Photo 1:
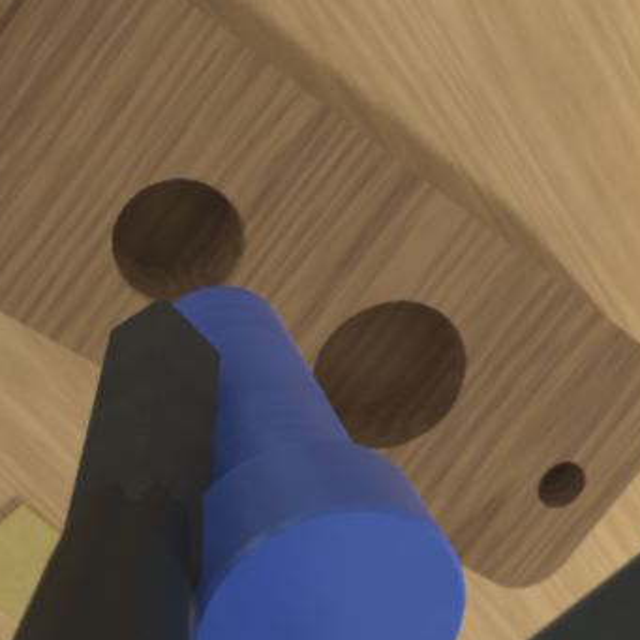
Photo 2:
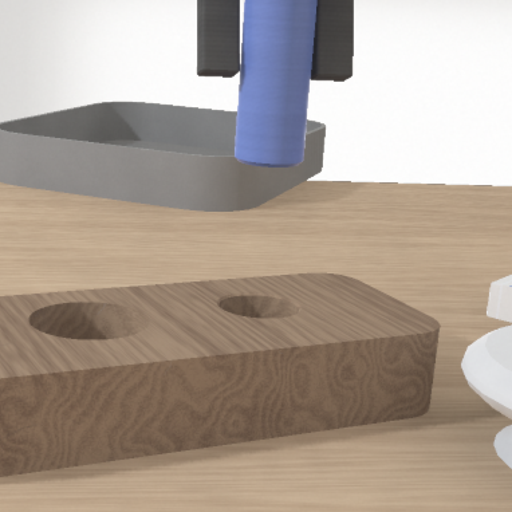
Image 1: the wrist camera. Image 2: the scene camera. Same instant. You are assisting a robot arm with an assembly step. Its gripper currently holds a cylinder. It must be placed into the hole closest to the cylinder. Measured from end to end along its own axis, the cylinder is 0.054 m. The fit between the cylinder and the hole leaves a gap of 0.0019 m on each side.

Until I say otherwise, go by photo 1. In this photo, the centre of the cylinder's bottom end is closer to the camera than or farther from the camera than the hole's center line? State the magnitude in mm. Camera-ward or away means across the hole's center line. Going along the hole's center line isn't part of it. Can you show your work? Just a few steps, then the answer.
Photo 1: tip at (215, 346), hole at (178, 242)
Photo 2: tip at (268, 161), hole at (258, 305)
Let g be the gap along the axis, d the offset away from photo 1's camera, and s the offset to the right in photo 1
s ≈ -0.8 mm
In photo 1 it looks 14.5 mm out along the axis: 0.36 g + 0.93 d + 0.01 s = 14.5
In photo 2 it looks 37.4 mm out along the axis: 0.96 g + 0.02 d - 0.29 s = 37.4
Solving: g = 38.7 mm, d = 0.6 mm
Answer: 0.6 mm farther

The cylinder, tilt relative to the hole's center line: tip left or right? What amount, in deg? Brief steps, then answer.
Tip at (215, 346)
50 mm back along its center line: (319, 598)
If it were straight, that would be at (319, 598)
The difference has a component of 0.0 px right
At about 11.86 px/mm, that's 0.0 / 11.86 = 0.0 mm
Its tail end leans asin(0.0 / 50) = 0° that way
Answer: 0°
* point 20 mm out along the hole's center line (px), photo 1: (197, 287)
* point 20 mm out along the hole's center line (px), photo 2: (264, 233)
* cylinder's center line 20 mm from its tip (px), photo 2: (274, 83)
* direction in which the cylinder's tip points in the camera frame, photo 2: [-0.05, 0.95, 0.31]
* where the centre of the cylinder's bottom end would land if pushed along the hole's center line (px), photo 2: (257, 304)
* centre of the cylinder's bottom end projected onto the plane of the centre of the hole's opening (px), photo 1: (174, 246)
